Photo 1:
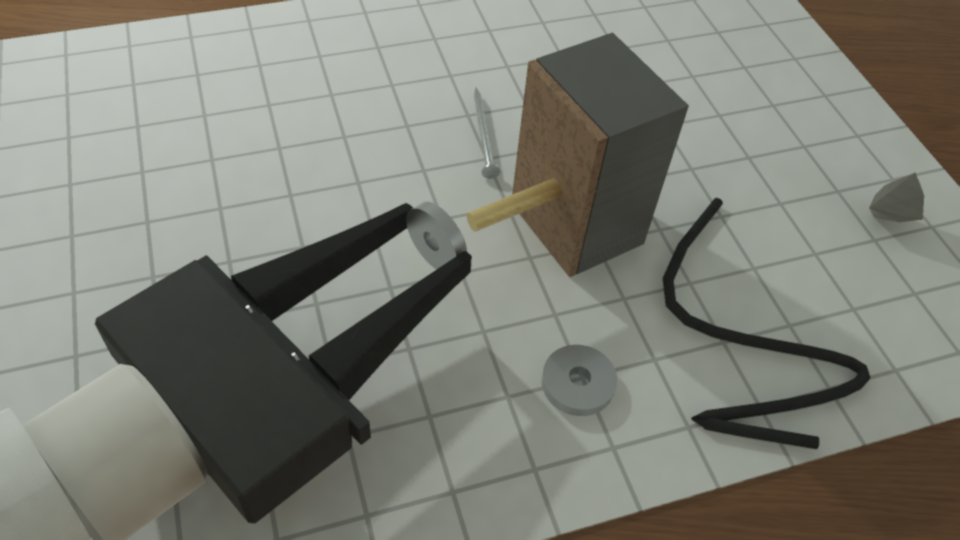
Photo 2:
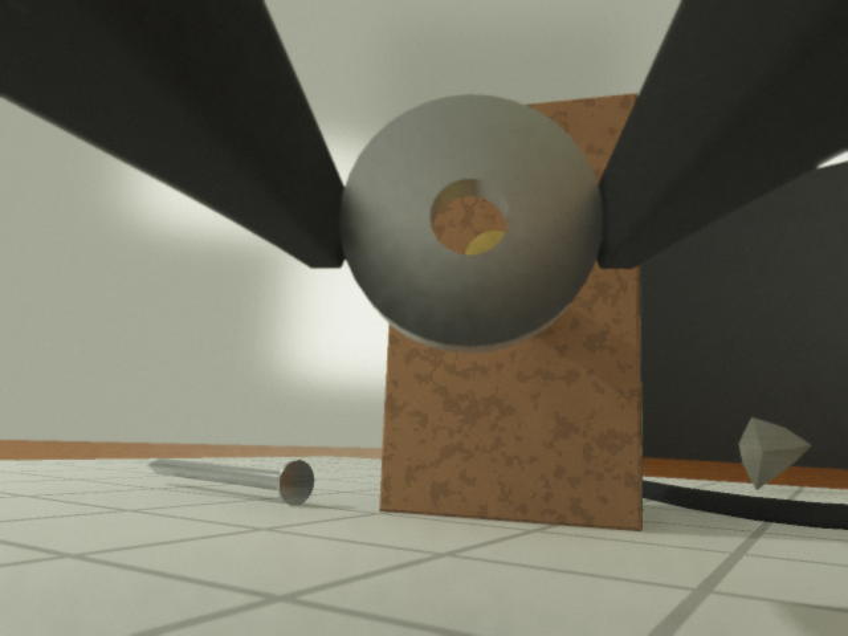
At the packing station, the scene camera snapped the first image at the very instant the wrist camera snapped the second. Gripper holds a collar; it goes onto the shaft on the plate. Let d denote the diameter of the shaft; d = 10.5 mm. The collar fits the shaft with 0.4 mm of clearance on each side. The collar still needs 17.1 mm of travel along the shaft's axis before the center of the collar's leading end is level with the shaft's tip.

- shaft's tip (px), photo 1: (471, 222)
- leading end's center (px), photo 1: (442, 234)
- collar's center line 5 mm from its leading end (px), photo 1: (434, 239)
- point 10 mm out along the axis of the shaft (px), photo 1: (454, 229)
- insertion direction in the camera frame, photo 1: [0.86, -0.37, 0.34]
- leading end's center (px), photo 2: (469, 231)
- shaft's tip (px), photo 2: (492, 259)
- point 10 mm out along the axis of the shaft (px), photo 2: (480, 244)
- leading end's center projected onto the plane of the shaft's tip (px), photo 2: (492, 259)
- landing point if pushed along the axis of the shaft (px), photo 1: (471, 222)
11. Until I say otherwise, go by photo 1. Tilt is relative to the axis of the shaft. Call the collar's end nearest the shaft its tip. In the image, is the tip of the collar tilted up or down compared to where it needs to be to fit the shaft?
up
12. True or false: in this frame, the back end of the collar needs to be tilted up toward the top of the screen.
True
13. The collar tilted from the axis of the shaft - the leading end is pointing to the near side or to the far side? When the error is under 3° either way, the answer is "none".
far side
